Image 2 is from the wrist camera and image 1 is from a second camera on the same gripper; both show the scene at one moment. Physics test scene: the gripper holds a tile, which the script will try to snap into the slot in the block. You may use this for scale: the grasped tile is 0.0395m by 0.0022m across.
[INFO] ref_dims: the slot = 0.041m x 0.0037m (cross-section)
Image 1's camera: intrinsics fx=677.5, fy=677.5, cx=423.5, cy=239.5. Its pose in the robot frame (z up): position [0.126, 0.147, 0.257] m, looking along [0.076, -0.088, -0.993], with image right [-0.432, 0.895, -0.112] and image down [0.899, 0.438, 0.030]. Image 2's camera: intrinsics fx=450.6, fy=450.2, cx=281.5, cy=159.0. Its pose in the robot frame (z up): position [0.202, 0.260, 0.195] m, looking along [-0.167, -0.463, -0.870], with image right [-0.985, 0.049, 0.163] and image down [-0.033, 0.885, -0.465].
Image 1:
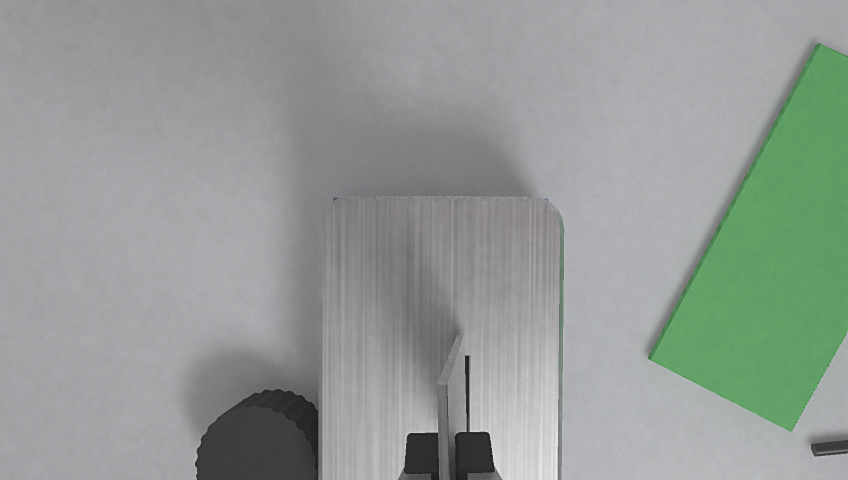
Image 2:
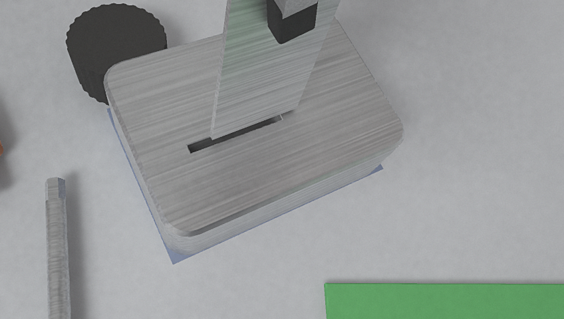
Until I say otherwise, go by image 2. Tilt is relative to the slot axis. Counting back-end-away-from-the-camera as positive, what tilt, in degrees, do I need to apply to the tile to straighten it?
-5 degrees
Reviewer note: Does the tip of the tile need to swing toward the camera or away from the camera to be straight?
The tip needs to swing 5° away from the camera.
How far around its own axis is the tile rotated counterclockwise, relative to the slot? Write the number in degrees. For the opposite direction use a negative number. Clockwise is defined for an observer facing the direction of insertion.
2
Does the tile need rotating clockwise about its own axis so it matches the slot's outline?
yes
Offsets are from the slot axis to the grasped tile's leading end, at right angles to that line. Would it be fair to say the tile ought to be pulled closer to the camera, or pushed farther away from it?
pulled
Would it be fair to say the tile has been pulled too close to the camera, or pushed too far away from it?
pushed
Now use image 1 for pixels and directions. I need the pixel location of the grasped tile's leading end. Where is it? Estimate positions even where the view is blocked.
(462, 395)
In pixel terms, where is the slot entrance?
(463, 418)
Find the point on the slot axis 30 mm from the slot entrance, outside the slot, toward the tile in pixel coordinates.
(467, 450)
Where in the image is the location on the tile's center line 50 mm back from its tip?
(453, 439)
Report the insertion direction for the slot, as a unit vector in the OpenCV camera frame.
[0.02, -0.03, 1.00]
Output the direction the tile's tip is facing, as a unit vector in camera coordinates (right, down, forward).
[0.10, 0.01, 0.99]
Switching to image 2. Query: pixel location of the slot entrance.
(236, 131)
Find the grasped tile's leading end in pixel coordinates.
(254, 121)
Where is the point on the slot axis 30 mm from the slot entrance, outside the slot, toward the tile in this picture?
(246, 93)
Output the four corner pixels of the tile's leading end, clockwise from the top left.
(209, 136), (293, 104), (296, 108), (212, 140)
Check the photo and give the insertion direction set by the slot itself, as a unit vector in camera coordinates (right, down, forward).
[-0.21, 0.39, 0.90]
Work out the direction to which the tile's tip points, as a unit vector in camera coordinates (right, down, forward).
[-0.20, 0.47, 0.86]
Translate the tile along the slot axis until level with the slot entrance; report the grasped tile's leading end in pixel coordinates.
(253, 124)
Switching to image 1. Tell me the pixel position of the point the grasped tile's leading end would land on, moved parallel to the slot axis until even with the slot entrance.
(462, 393)
